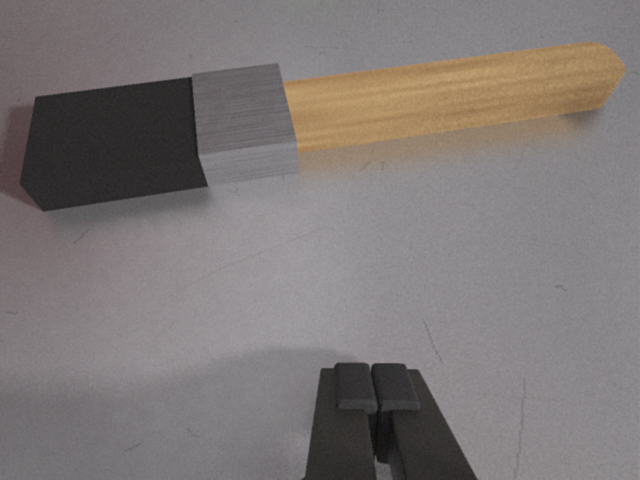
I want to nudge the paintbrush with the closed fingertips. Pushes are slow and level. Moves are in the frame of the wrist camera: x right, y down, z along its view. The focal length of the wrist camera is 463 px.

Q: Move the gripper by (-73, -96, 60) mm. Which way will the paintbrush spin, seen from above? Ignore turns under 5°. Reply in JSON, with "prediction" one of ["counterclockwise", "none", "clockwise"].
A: {"prediction": "clockwise"}
